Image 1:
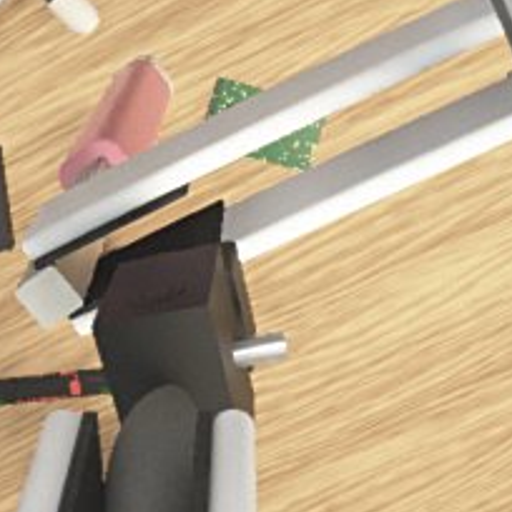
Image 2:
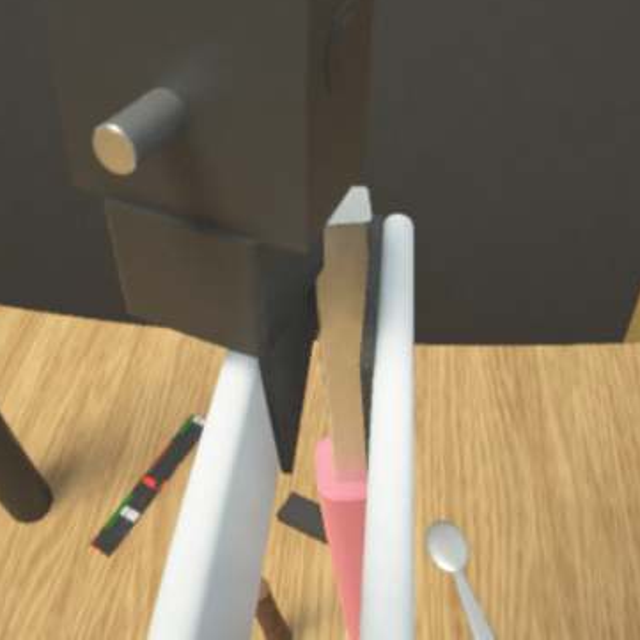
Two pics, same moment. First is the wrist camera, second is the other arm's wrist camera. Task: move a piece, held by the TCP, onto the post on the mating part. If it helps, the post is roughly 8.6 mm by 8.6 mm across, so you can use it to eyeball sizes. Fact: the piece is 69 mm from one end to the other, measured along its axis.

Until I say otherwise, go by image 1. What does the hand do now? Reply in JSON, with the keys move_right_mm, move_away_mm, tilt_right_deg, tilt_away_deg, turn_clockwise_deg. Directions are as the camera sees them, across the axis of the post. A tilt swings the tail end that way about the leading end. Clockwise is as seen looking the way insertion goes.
{"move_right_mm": -22.3, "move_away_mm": 9.1, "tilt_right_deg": 3, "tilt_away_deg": 3, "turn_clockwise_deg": -23}
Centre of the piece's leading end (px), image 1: (196, 296)
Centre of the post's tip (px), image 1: (48, 297)
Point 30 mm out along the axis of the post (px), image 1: (8, 395)
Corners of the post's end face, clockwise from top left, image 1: (12, 292), (51, 264), (85, 303), (46, 330)
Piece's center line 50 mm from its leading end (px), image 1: (160, 470)
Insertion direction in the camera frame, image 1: [-0.01, -0.45, 0.89]
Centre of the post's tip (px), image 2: (337, 205)
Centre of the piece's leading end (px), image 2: (228, 289)
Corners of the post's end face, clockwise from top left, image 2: (305, 190), (366, 186), (372, 221), (305, 225)
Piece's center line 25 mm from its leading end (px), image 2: (211, 63)
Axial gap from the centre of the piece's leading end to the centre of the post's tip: 4.1 mm
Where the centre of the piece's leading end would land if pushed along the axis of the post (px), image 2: (234, 317)
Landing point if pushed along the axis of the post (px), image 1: (197, 285)
